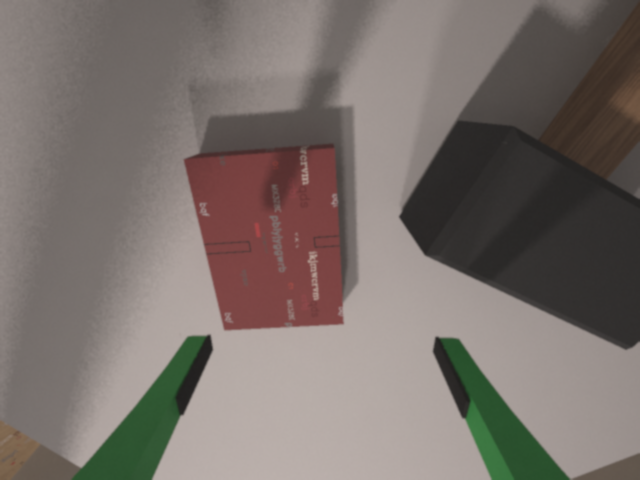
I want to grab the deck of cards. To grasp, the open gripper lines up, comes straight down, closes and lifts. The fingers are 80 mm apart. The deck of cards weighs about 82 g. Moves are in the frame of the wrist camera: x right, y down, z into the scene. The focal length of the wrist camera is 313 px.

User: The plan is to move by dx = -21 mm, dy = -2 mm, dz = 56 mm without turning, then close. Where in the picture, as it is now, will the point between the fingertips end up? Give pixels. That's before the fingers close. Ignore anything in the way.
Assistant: [283, 304]

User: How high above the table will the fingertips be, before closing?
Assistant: 10 mm

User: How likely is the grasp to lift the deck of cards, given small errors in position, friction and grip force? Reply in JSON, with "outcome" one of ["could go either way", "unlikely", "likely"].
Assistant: {"outcome": "likely"}

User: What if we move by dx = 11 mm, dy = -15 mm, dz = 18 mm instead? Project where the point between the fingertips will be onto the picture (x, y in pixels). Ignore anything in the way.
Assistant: [348, 293]

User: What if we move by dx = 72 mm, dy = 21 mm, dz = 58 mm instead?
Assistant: [453, 345]
